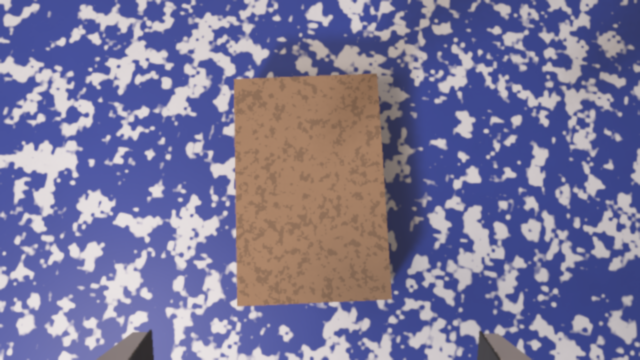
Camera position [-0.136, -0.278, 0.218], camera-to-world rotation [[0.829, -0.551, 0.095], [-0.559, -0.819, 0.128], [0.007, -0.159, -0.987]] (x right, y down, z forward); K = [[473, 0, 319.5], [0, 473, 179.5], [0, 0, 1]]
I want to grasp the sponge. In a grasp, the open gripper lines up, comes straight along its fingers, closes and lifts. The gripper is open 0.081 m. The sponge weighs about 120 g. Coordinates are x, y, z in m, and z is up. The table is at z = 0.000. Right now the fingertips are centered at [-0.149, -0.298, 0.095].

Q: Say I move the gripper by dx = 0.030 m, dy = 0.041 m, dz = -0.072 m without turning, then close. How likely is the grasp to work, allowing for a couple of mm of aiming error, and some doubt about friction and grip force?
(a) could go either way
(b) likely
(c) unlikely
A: b

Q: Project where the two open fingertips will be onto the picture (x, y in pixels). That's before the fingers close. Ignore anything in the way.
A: [223, 189] and [417, 191]

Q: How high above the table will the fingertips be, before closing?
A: 0.022 m
